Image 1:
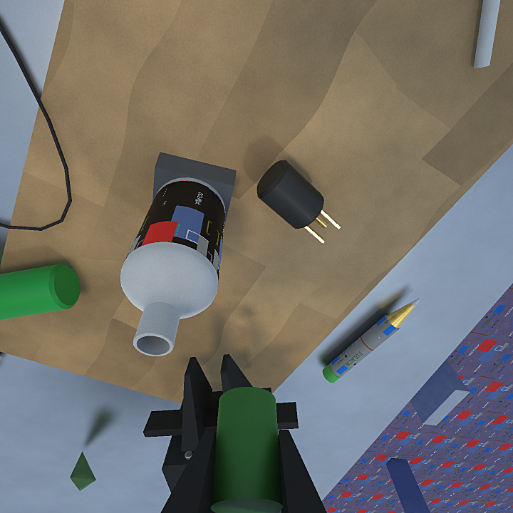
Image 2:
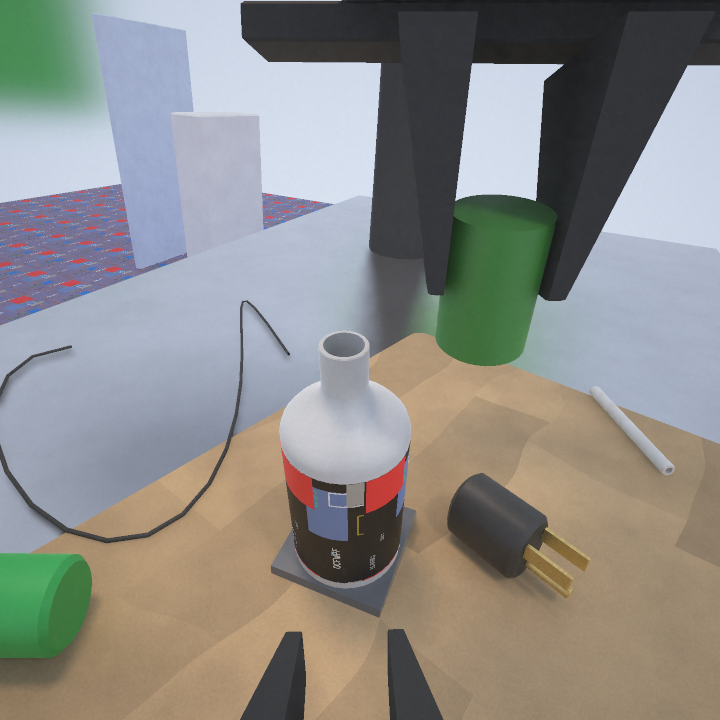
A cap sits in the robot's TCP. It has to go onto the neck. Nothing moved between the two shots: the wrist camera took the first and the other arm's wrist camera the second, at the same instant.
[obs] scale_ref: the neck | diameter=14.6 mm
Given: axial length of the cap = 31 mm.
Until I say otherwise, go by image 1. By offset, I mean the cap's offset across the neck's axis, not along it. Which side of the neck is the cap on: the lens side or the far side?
the far side

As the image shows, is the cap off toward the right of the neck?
Yes
